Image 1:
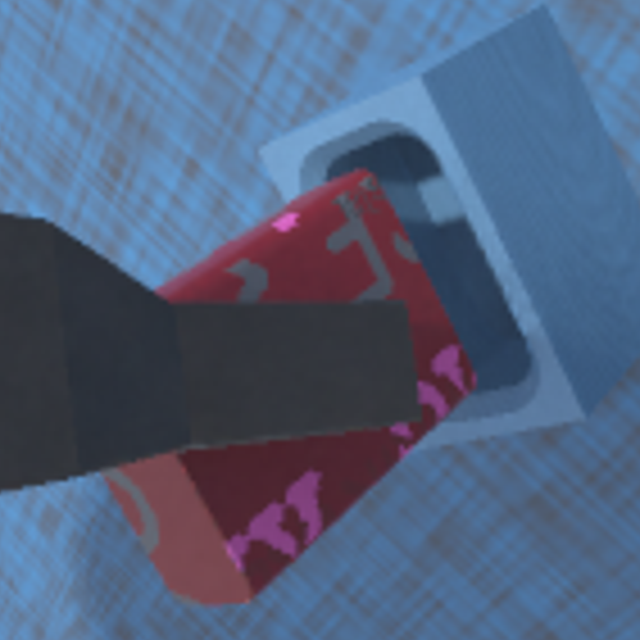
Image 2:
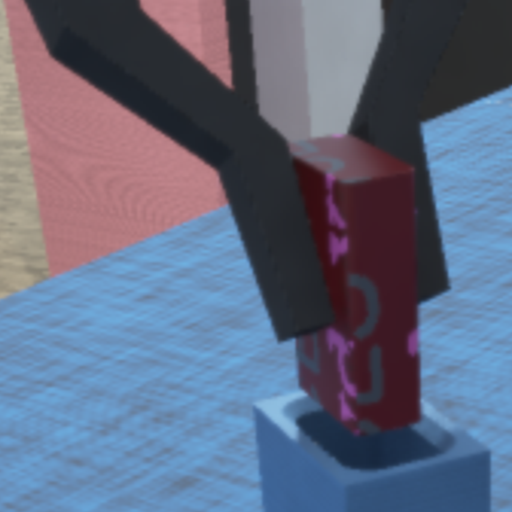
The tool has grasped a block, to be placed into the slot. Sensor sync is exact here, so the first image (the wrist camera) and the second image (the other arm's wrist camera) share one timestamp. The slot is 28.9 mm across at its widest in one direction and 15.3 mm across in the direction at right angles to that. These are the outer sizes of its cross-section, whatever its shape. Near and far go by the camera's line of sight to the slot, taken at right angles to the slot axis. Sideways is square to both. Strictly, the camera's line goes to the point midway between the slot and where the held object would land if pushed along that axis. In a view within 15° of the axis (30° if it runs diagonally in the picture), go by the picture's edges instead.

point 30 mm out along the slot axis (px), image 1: [229, 428]
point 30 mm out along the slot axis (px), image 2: [355, 226]
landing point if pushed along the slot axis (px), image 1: [407, 275]
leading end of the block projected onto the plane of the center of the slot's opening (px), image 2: [359, 425]
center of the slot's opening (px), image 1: [416, 279]
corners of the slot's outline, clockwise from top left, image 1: [302, 173], [407, 129], [534, 389], [424, 412]

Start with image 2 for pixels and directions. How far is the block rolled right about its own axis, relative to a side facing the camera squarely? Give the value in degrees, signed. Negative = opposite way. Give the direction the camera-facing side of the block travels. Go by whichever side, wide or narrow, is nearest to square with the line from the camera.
23
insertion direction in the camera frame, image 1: [0.59, -0.42, 0.69]
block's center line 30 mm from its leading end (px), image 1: [193, 444]
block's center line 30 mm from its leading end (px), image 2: [347, 201]
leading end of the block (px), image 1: [388, 290]
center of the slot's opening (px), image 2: [366, 425]
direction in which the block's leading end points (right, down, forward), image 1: [0.59, -0.42, 0.69]
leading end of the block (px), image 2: [358, 403]
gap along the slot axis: 3.6 mm
